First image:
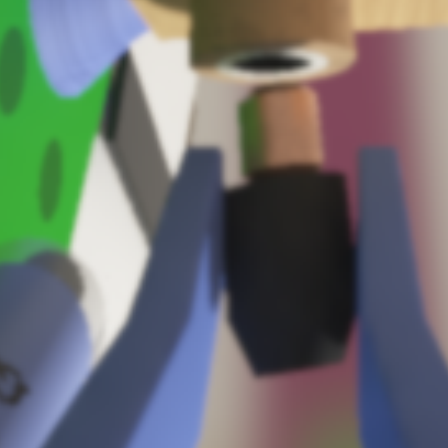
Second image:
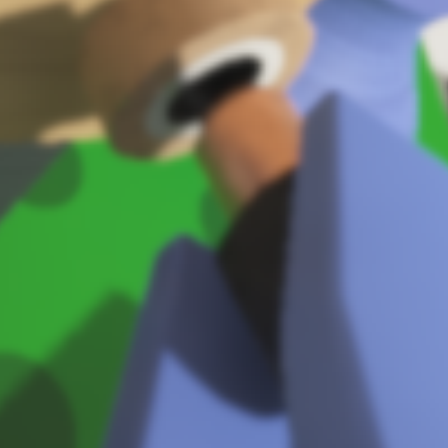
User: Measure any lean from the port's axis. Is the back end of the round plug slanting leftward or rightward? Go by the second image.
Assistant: It slants rightward.
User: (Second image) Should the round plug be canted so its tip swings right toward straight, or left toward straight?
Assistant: Right
